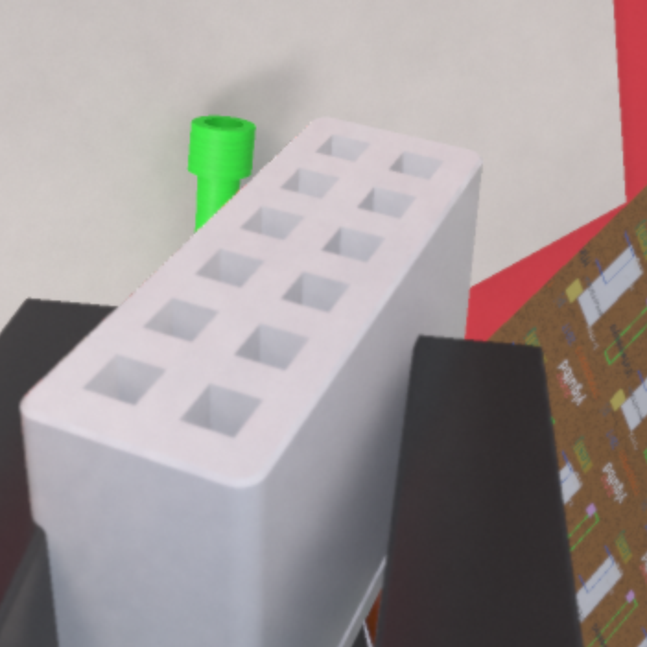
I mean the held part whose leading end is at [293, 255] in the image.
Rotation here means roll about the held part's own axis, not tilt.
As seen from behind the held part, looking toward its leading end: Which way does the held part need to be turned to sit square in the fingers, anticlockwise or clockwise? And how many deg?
clockwise, 16 degrees
